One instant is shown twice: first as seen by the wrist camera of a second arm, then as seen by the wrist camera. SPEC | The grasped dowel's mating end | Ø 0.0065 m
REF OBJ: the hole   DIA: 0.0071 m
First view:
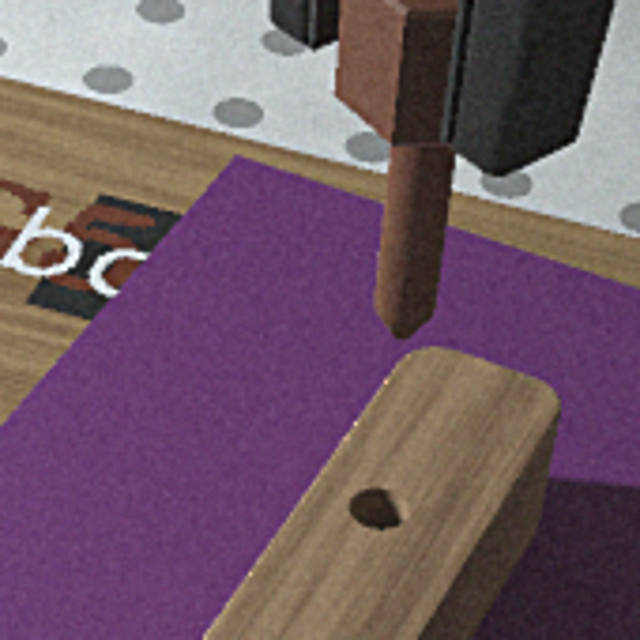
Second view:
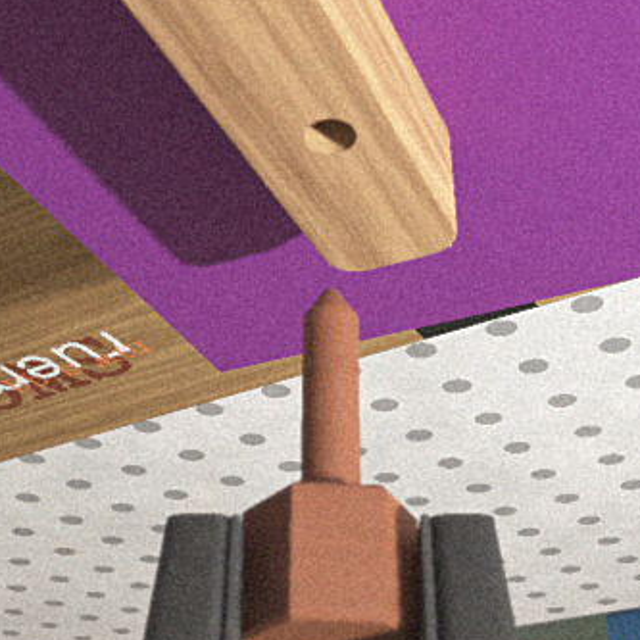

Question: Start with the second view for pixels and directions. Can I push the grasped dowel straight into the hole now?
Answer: Yes. It's lined up and straight, so push it straight in.

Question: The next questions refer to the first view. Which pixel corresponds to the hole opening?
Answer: (378,508)

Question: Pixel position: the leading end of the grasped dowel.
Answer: (401,336)

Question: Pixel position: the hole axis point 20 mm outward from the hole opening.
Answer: (395,371)

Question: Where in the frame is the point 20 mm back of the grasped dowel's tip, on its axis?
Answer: (421,172)

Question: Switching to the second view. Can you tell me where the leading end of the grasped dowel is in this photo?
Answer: (330,291)

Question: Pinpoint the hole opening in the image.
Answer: (330,136)

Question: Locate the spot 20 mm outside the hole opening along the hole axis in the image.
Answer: (330,260)

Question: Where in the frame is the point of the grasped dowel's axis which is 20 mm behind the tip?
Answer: (330,443)

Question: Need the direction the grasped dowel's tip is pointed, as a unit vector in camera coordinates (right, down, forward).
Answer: [0.00, -0.82, 0.57]

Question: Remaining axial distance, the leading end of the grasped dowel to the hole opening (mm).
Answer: 24.5 mm

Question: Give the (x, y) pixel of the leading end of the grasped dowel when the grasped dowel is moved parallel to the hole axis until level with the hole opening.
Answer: (330,137)

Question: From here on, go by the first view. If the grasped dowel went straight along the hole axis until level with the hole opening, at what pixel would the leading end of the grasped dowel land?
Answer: (380,507)

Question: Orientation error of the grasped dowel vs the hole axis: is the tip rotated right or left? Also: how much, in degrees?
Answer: 0°
